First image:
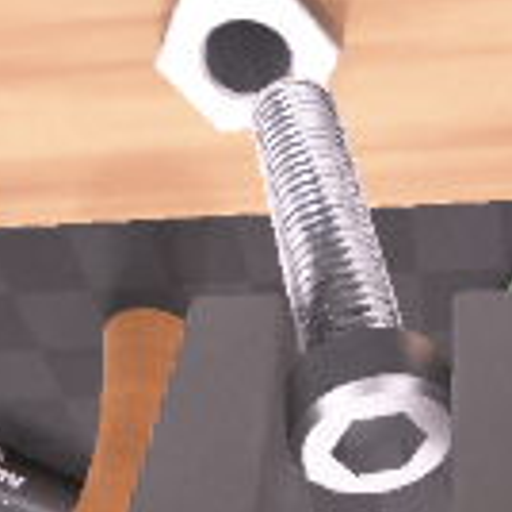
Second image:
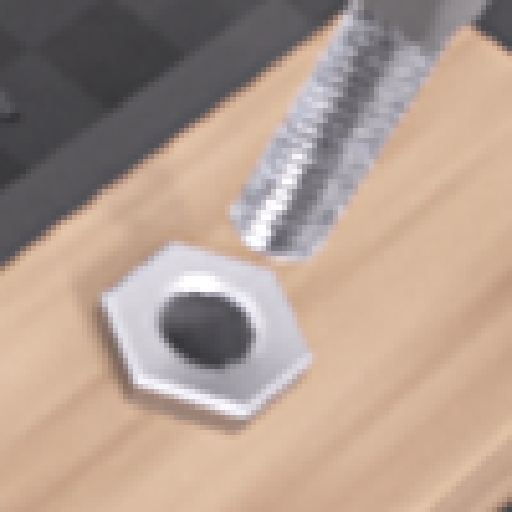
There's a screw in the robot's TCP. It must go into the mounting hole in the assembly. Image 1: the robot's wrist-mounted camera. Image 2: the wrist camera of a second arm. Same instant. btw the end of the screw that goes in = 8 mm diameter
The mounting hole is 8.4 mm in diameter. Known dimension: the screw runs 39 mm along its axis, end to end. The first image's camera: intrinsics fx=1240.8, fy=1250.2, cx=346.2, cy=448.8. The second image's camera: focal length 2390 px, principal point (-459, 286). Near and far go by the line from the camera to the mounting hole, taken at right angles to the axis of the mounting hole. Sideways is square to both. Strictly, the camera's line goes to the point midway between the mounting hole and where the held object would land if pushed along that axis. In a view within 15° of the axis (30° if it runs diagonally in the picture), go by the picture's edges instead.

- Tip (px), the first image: (293, 111)
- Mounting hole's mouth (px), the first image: (246, 62)
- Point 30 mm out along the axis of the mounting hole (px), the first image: (204, 291)
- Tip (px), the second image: (273, 232)
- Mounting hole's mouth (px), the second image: (208, 323)
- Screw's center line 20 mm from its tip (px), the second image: (386, 47)
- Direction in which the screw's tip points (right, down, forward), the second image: [-0.22, 0.70, 0.68]
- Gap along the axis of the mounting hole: 8.2 mm
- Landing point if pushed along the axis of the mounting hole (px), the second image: (245, 290)
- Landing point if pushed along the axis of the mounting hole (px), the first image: (301, 55)

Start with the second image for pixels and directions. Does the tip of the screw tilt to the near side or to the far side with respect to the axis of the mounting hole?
Near side

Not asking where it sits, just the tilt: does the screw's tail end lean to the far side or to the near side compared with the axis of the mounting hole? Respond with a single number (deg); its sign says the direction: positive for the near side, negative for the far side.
-14

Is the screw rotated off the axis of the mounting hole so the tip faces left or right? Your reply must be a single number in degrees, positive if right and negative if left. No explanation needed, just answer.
-4

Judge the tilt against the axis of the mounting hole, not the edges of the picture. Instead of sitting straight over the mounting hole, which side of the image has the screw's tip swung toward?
Left

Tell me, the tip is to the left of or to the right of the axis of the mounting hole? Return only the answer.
Right

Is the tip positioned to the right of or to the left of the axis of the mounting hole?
Right

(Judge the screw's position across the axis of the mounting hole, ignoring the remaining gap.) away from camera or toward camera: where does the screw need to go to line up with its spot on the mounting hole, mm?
toward camera, 5.0 mm

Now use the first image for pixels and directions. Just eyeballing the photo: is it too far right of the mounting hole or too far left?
It's too far right.

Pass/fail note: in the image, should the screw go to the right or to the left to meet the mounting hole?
To the left
